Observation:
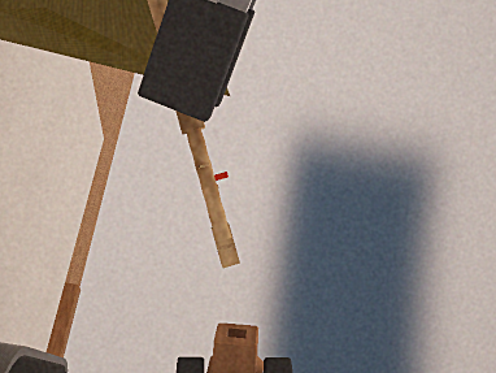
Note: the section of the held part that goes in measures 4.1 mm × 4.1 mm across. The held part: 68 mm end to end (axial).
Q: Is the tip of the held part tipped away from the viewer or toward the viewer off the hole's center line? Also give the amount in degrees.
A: Toward, 10°
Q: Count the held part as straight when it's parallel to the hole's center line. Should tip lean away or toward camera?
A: away
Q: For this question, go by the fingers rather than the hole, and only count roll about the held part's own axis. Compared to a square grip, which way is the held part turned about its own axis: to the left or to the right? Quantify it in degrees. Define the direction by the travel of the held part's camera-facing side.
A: Can't tell exactly from this view: somewhere between 12° right and 46° right. A closer look or another angle would help.
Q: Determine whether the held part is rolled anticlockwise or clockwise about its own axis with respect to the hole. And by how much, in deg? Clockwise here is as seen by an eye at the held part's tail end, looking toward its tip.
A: Can't tell exactly from this view: probably between 7° clockwise and 28° anticlockwise. I'd look again from closer, or from another side.
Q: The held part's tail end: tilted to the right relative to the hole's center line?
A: No
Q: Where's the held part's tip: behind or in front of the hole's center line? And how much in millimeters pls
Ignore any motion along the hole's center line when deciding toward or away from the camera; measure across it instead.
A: In front, 0.1 mm
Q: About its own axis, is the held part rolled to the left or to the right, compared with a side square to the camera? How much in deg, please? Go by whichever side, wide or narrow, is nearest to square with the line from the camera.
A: Unclear from this view: somewhere between 6° left and 28° right. A closer look or another angle would help.
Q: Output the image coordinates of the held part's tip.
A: [230, 264]
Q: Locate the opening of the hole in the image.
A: [236, 332]
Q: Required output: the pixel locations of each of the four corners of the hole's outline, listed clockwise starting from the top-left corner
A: [228, 327], [246, 329], [245, 338], [226, 336]
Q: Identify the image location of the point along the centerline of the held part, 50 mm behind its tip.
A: [172, 54]
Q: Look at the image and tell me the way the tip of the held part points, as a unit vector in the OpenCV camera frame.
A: [0.27, 0.96, -0.09]
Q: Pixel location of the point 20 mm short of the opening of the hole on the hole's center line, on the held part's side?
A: [240, 247]
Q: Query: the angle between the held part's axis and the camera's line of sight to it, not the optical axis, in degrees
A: 80°
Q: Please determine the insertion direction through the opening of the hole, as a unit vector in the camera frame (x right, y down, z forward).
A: [-0.04, 1.00, 0.09]
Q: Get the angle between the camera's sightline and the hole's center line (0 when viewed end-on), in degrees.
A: 64°
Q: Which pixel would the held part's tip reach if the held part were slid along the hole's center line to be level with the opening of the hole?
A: [228, 332]
